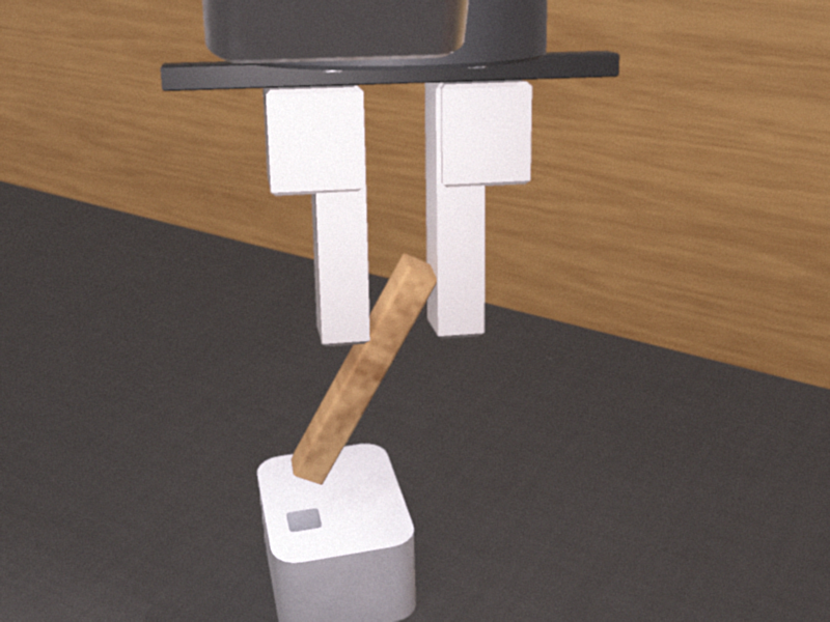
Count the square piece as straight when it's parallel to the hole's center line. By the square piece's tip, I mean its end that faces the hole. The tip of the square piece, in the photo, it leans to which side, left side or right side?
left
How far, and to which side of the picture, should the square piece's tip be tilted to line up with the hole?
30° to the right
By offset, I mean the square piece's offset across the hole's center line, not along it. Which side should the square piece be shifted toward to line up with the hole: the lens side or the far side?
the far side
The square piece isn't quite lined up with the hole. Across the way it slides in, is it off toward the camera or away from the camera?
toward
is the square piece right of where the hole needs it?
yes
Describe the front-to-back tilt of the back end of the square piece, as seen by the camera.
Leaning away from the camera
